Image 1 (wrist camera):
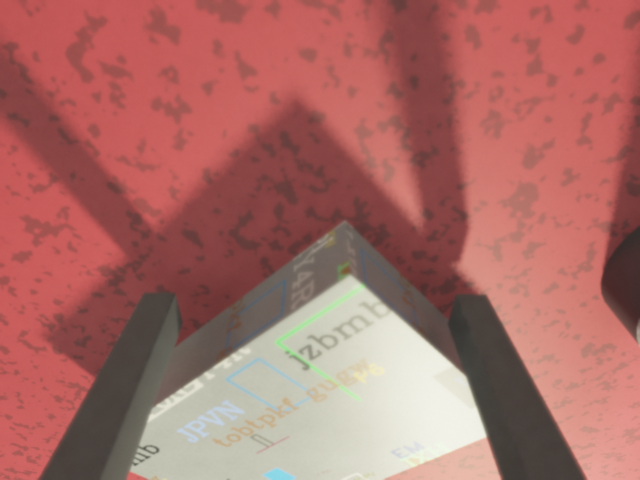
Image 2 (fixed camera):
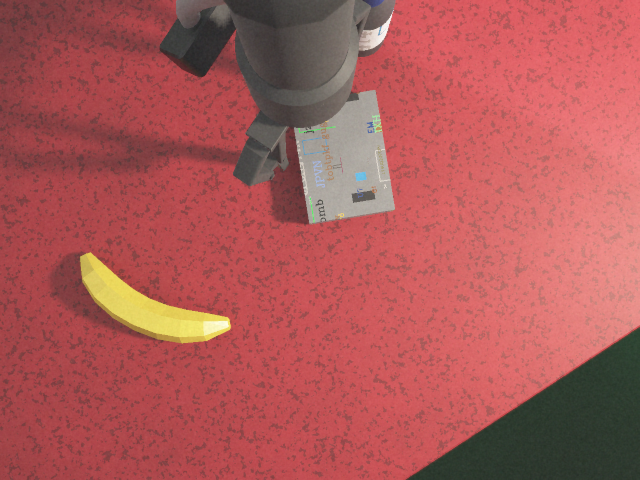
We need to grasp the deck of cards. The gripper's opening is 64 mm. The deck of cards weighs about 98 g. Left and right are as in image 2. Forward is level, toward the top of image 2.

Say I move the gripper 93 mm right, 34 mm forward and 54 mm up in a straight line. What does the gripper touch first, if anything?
The deck of cards
